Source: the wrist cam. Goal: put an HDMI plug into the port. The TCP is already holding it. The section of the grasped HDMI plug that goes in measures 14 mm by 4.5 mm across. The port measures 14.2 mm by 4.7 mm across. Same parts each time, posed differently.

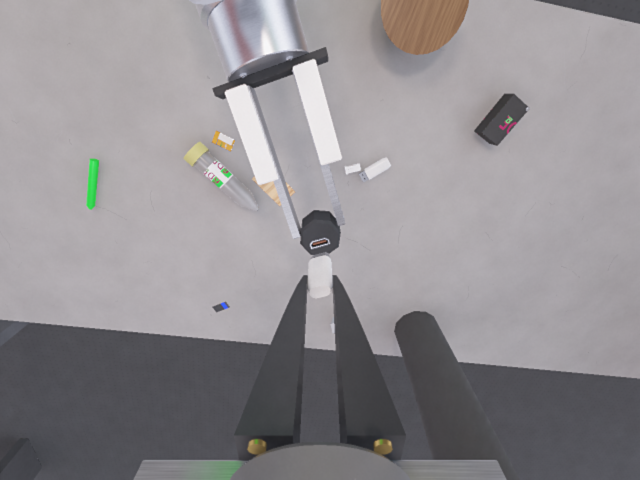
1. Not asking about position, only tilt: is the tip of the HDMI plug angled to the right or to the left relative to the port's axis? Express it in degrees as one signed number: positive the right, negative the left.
0

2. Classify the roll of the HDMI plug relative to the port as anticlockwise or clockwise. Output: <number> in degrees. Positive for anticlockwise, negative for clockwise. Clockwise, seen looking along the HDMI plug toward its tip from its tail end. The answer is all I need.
0

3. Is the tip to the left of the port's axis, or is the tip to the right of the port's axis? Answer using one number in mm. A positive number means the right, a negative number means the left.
0.1

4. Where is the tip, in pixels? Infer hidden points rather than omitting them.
(319, 256)

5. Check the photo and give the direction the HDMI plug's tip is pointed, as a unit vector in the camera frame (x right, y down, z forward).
[0.00, -0.45, 0.89]

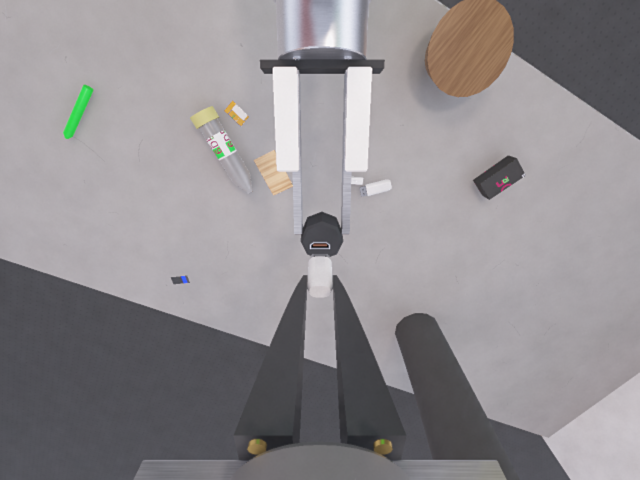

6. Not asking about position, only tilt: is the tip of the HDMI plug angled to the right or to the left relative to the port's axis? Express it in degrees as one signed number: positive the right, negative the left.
0

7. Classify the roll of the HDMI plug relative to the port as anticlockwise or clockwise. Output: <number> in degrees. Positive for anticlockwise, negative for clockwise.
0

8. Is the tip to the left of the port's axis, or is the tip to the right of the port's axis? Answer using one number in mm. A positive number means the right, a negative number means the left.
0.0

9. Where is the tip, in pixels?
(319, 256)

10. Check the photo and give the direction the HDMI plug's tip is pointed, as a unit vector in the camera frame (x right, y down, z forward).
[0.00, -0.45, 0.89]

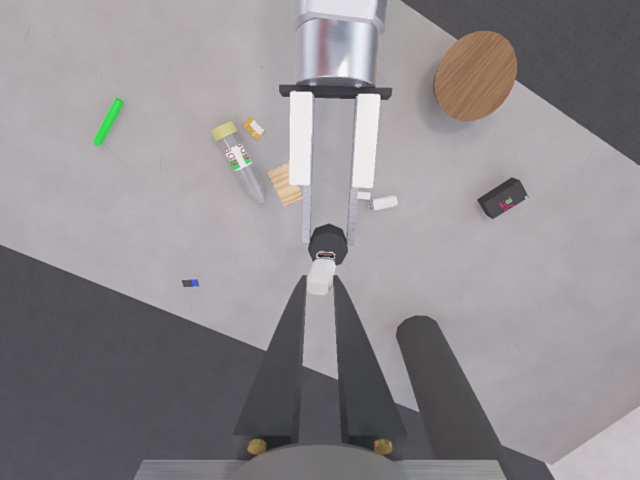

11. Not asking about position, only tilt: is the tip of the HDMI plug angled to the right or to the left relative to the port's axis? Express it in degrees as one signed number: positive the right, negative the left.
5

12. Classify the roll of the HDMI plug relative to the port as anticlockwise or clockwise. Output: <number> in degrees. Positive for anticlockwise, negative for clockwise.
2

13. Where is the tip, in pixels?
(325, 260)

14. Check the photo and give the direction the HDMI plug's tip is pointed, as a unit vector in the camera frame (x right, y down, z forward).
[0.13, -0.33, 0.94]

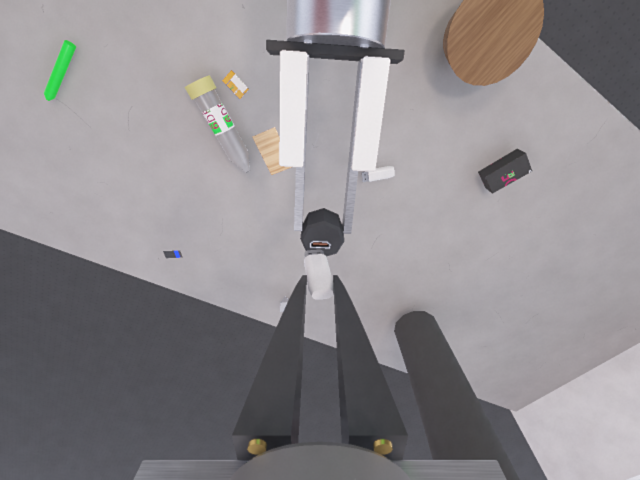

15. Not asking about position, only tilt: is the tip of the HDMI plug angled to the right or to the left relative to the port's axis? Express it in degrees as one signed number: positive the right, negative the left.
-9

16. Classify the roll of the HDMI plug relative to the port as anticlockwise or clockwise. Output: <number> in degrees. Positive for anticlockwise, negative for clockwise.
4

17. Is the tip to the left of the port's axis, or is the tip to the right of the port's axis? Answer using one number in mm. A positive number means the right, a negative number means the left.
-4.7

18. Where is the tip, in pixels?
(313, 252)

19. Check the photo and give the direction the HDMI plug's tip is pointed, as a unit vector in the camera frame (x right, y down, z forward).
[-0.14, -0.56, 0.81]

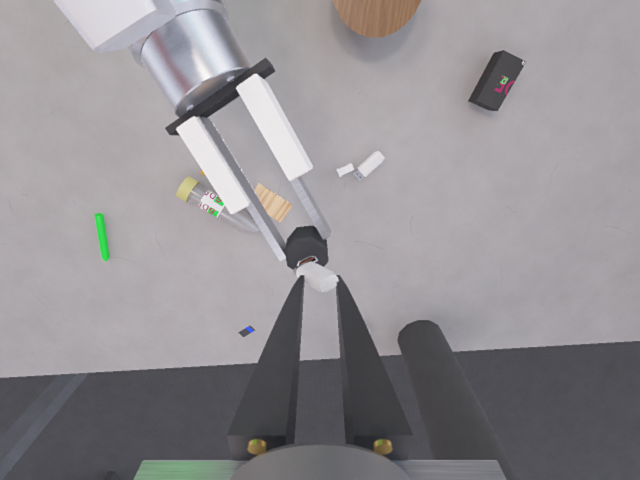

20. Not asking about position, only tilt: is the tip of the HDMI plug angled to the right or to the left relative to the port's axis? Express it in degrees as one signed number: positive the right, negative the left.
-25

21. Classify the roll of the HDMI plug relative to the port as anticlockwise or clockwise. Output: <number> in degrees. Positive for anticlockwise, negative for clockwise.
-14

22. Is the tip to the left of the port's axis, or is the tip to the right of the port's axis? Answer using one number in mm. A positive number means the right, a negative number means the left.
-3.6

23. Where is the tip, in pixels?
(301, 267)

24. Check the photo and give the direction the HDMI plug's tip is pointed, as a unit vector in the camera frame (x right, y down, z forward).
[-0.45, -0.14, 0.88]

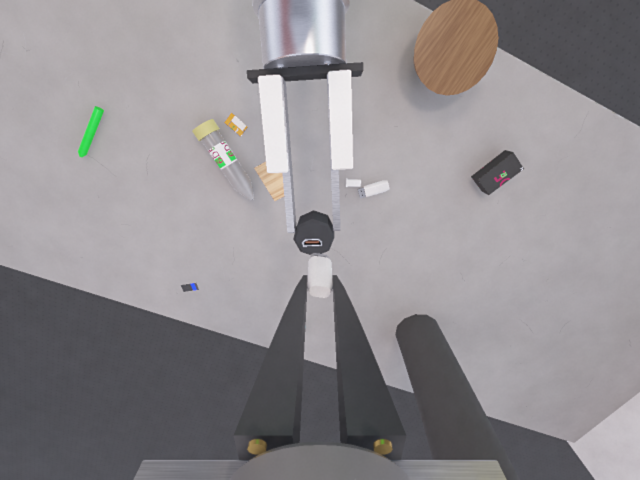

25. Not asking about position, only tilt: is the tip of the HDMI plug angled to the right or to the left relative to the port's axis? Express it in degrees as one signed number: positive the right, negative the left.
-2

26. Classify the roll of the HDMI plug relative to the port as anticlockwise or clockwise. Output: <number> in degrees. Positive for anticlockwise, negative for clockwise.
-12

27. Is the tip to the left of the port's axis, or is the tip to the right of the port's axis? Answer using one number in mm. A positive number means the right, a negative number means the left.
7.0

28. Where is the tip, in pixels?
(319, 256)

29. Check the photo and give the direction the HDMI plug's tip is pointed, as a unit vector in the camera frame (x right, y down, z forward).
[0.00, -0.45, 0.89]
